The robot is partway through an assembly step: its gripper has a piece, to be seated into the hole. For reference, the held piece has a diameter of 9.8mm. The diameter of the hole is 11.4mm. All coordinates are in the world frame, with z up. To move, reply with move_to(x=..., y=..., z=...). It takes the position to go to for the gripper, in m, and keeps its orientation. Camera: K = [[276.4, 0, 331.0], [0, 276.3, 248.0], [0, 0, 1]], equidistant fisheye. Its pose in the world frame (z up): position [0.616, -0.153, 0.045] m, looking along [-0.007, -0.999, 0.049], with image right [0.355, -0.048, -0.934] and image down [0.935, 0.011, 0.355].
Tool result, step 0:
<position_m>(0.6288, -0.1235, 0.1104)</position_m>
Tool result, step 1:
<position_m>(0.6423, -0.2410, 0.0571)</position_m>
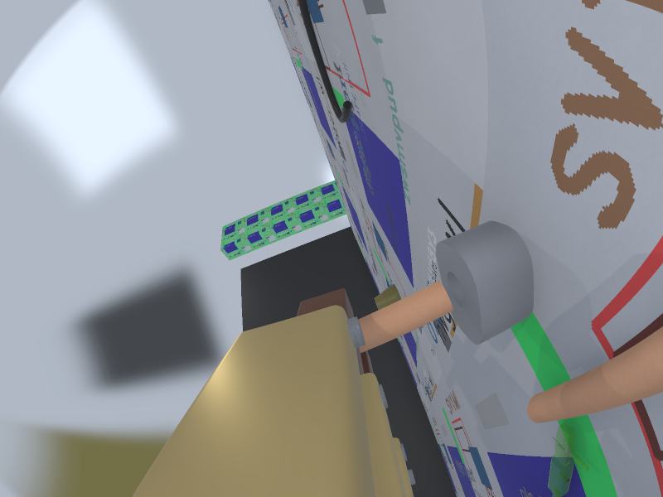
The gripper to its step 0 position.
move_to(x=0.6288, y=-0.1235, z=0.1104)

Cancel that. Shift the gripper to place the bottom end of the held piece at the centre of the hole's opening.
move_to(x=0.6421, y=-0.2421, z=0.0533)

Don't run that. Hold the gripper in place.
move_to(x=0.6423, y=-0.2410, z=0.0571)
